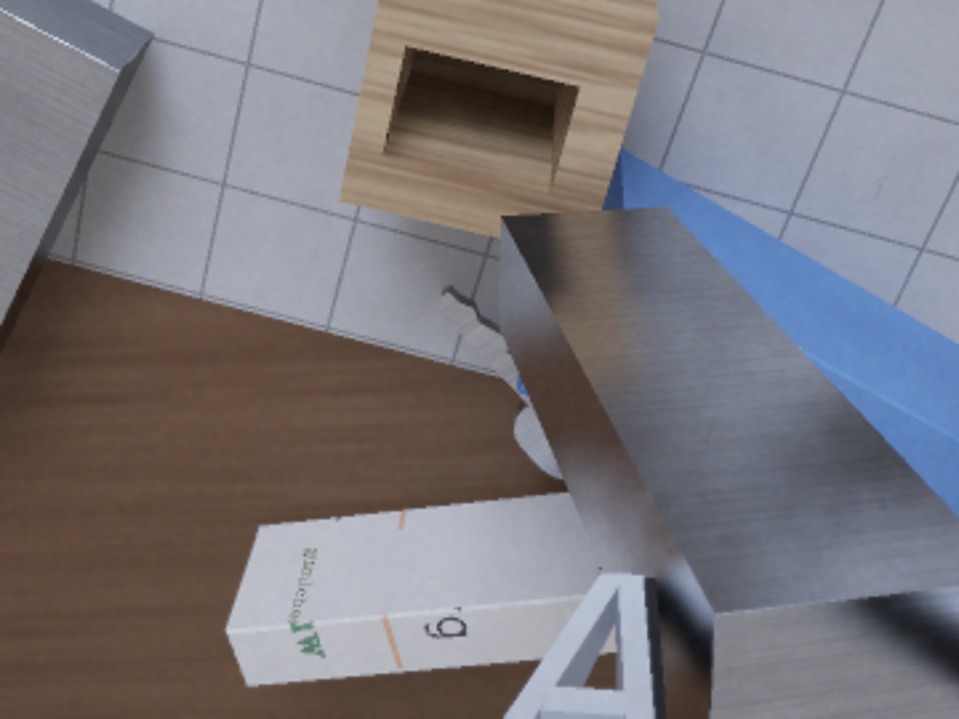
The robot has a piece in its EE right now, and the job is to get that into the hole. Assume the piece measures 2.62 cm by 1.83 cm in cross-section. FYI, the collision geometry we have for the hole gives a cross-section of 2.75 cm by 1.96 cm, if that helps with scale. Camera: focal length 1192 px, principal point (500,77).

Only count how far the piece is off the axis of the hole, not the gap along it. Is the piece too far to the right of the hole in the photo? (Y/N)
Y

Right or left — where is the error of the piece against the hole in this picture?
Right

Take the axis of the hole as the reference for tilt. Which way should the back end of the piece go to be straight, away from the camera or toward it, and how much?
Away from the camera, 10 degrees.

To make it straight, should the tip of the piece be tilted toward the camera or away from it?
The tip should be tilted 10° toward the camera.

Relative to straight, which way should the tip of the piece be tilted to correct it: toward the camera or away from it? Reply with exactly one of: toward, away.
toward

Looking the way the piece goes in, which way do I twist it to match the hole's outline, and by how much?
Clockwise, 12°

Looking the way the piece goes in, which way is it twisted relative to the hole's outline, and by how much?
Counterclockwise, 12°

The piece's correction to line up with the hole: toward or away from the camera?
Toward

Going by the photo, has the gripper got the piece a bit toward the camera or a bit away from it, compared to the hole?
A bit away from the camera, 18.5 mm.

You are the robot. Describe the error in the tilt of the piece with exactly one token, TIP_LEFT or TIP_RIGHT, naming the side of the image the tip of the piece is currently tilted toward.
TIP_LEFT
